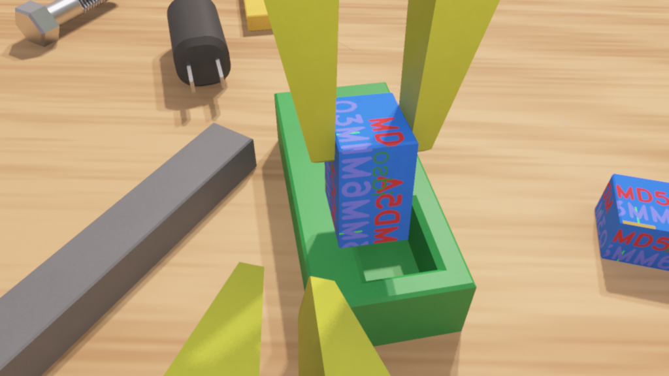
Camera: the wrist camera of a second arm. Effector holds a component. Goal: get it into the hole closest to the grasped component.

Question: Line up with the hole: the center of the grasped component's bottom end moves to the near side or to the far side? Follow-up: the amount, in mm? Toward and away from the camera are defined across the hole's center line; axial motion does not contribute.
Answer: Far side, 2.6 mm

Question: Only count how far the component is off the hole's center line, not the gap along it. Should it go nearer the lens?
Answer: No

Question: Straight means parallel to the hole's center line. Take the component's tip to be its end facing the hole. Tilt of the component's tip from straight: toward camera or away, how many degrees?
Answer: Toward, 6°

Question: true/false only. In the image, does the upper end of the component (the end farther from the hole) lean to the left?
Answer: true

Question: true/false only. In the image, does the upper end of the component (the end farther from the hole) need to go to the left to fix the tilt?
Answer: false

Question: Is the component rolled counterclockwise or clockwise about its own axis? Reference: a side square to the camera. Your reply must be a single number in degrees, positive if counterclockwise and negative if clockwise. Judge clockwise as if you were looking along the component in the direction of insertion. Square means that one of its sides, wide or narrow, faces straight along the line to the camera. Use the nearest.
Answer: +14

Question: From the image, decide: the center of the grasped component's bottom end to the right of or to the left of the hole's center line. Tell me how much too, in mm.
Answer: Left, 8.1 mm

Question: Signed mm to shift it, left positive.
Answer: -8.1 mm
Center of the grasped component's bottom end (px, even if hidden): [364, 215]
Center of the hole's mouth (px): [390, 235]
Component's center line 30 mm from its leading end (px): [367, 122]
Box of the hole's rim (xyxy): [347, 199, 438, 277]
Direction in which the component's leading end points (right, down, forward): [0.00, 0.78, 0.62]

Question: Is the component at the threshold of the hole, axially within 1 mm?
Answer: No
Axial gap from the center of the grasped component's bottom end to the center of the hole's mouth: 10.7 mm
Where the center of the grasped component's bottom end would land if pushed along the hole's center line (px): [362, 239]
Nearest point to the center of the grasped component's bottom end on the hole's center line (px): [394, 211]
